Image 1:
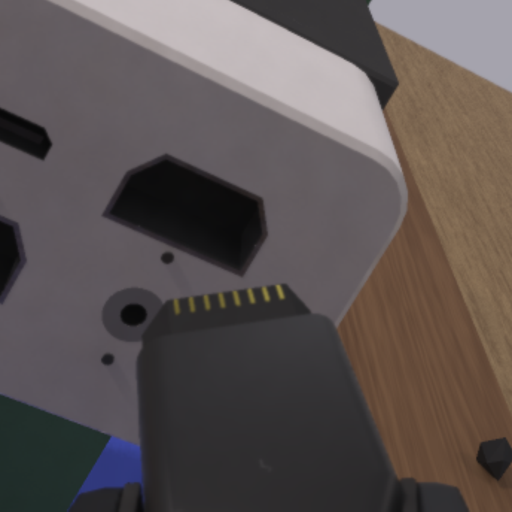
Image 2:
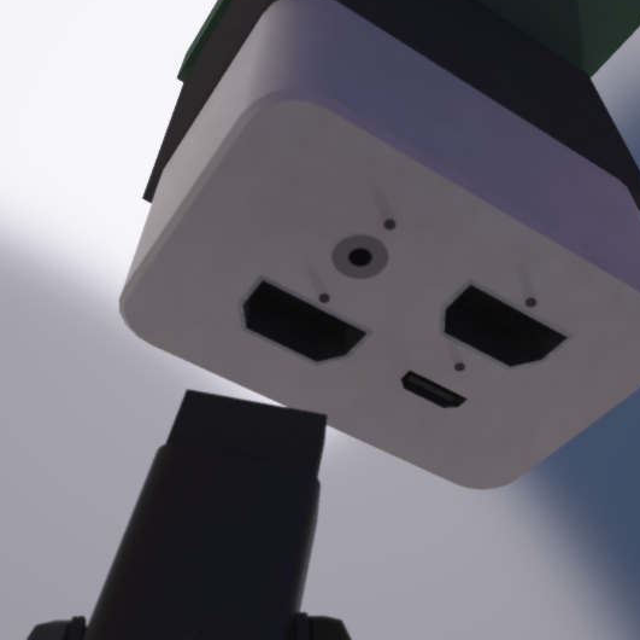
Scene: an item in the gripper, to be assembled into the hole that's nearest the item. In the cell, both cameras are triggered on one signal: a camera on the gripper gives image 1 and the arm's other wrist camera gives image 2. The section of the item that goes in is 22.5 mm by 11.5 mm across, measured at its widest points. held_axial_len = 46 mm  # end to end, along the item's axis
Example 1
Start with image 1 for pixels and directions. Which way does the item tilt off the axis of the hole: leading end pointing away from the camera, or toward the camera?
Away
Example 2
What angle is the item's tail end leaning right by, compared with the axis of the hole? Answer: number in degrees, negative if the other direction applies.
+8
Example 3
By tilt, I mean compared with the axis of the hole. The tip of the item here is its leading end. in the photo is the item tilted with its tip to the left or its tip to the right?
left
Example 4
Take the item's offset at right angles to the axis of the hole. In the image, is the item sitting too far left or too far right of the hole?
Right
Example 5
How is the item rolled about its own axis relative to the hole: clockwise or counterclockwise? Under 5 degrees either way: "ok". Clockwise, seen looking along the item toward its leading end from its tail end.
Counterclockwise
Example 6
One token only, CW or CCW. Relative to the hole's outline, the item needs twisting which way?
CW
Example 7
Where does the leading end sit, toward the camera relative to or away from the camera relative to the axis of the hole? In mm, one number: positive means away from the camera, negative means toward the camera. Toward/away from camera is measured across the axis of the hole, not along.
+3
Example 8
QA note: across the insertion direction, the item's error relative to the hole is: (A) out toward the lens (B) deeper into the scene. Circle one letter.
B
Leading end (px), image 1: (228, 329)
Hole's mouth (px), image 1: (194, 211)
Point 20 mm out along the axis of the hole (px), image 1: (186, 281)
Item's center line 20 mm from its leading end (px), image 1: (249, 424)
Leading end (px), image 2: (256, 423)
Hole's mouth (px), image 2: (298, 326)
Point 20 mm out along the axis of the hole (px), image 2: (293, 409)
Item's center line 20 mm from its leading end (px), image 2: (223, 538)
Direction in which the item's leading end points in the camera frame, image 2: [0.19, -0.59, 0.78]
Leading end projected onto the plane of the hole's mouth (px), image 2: (269, 310)
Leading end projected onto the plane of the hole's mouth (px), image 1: (231, 230)
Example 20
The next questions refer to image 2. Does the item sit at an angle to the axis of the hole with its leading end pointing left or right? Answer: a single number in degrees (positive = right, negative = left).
+8
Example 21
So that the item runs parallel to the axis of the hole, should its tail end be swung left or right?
Right
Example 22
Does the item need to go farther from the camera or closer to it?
Farther from the camera, by 3 mm.
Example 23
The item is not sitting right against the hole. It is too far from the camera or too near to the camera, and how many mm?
Too near to the camera, by 3 mm.
